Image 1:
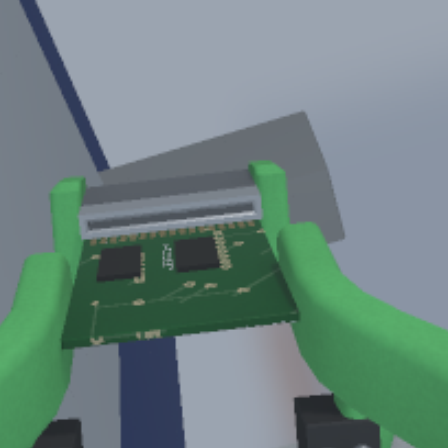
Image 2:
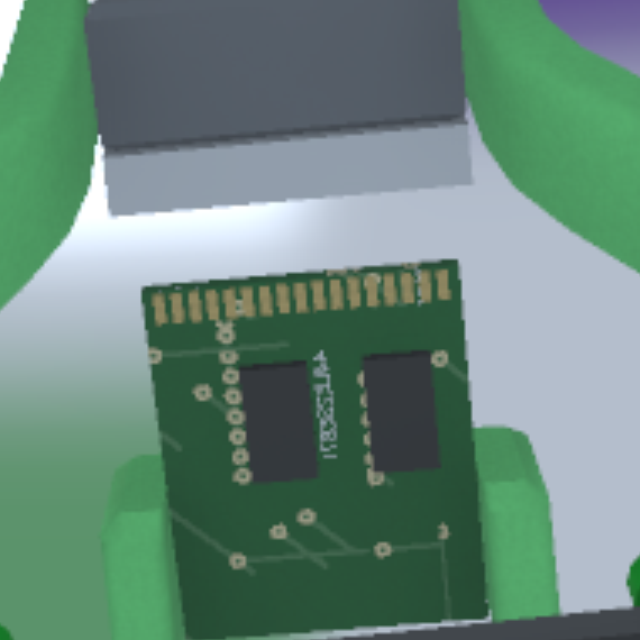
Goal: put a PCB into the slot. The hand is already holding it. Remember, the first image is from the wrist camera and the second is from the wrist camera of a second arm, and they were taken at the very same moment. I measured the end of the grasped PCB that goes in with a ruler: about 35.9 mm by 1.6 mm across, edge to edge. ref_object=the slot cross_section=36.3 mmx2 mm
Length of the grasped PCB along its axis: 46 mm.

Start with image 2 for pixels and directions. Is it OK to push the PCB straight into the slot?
Yes. It's lined up and straight, so guide it straight in.
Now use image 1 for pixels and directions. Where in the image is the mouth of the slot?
[171, 217]
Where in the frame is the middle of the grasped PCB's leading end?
[172, 232]
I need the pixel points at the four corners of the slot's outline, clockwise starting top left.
[87, 222], [253, 203], [254, 211], [88, 231]
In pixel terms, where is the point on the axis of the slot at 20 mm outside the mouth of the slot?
[173, 248]
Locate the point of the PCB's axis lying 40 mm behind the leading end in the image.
[179, 315]
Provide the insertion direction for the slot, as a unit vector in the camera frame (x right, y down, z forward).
[-0.05, -0.18, 0.98]
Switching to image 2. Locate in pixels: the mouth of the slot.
[289, 188]
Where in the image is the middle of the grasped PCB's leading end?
[299, 275]
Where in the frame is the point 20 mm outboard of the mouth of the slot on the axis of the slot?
[307, 350]
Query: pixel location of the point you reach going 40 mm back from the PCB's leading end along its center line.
[332, 584]
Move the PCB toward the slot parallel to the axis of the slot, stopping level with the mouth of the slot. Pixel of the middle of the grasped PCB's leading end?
[289, 188]
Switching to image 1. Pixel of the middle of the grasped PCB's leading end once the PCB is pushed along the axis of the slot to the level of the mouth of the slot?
[171, 217]
